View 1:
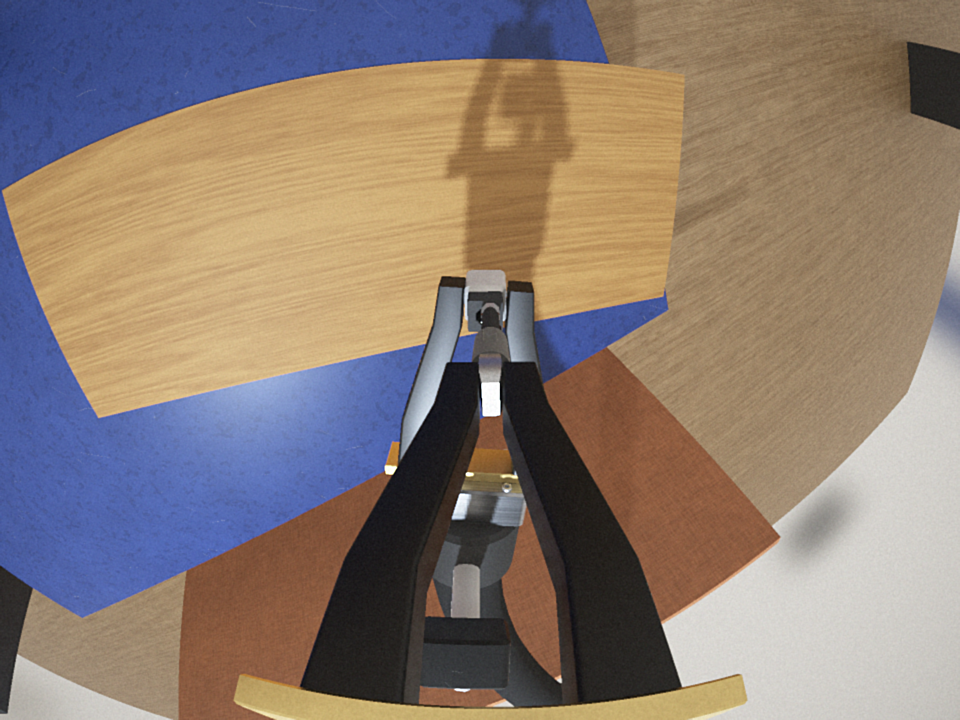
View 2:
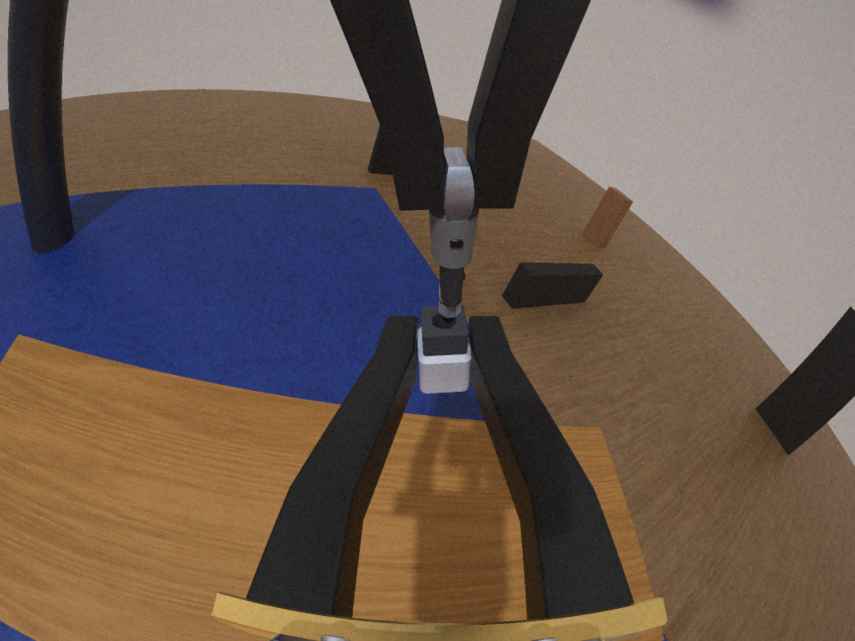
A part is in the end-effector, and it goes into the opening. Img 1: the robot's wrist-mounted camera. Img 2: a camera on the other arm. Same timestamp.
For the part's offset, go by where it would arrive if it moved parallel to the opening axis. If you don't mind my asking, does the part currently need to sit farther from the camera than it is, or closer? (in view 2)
closer

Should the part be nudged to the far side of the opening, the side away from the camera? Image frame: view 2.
No

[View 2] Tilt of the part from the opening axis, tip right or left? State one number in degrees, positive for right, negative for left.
-1

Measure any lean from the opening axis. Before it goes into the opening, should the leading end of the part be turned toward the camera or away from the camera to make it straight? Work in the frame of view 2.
toward

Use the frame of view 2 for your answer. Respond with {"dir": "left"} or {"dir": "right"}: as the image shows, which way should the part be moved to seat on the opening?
{"dir": "left"}
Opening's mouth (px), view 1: [485, 316]
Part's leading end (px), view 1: [490, 310]
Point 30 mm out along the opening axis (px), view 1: [483, 363]
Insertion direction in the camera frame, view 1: [0.02, -0.57, 0.82]
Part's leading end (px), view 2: [449, 310]
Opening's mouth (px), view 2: [443, 320]
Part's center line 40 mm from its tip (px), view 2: [454, 191]
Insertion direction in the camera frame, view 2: [0.02, 0.72, 0.69]
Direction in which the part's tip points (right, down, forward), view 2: [0.01, 0.70, 0.72]
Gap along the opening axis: 1 mm
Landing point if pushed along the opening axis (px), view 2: [449, 312]
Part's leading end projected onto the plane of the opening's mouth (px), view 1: [490, 309]

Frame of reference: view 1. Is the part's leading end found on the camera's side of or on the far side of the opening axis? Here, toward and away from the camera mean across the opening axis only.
Camera's side

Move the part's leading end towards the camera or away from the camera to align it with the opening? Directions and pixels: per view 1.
Away
